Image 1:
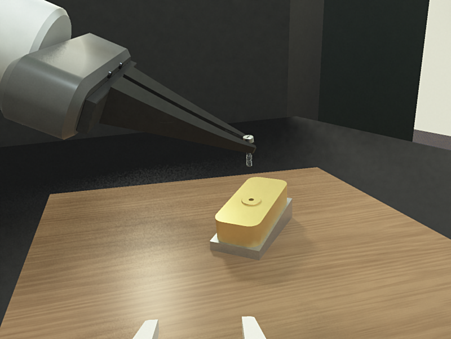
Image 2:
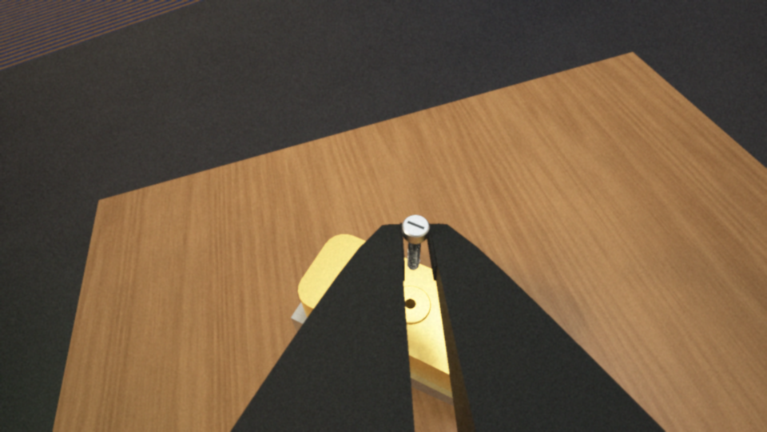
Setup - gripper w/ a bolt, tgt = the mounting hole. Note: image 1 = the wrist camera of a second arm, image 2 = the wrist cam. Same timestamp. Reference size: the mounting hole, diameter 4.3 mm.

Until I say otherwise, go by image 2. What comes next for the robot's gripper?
It's lined up and straight, so push it straight in.
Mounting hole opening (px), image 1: (251, 199)
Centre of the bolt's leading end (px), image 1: (249, 165)
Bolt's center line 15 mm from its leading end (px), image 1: (248, 146)
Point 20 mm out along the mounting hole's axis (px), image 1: (250, 175)
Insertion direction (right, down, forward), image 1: [0.07, 0.91, 0.40]
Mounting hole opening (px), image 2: (410, 303)
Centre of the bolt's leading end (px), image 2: (413, 265)
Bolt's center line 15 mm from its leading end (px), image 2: (414, 239)
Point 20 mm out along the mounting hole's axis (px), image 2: (412, 277)
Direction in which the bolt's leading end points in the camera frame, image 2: [0.01, 0.59, 0.81]
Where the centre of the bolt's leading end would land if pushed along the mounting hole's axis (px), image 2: (410, 303)
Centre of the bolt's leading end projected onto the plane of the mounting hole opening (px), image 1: (251, 199)
